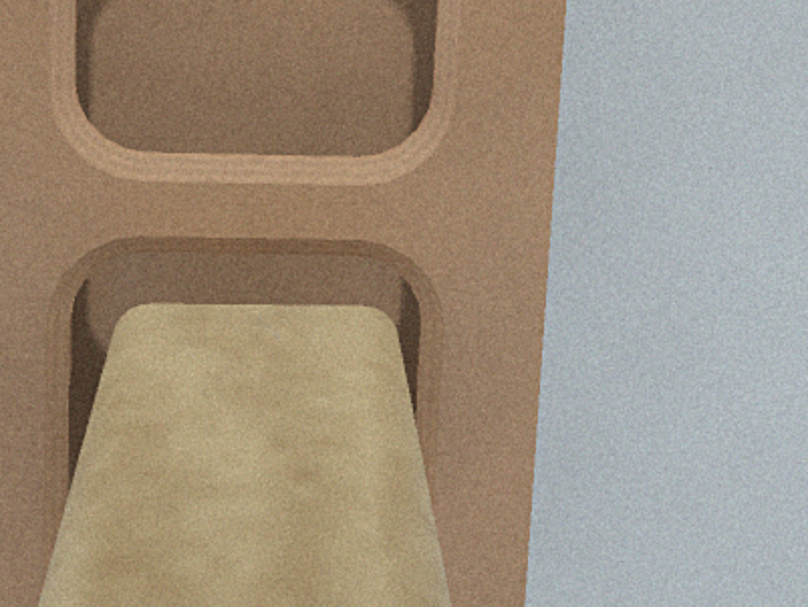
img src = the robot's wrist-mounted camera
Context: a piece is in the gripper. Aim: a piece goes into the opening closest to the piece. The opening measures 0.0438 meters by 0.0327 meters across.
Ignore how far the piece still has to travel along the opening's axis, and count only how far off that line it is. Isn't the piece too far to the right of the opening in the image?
Yes
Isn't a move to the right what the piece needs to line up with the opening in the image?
No
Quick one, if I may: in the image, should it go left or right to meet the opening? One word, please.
left
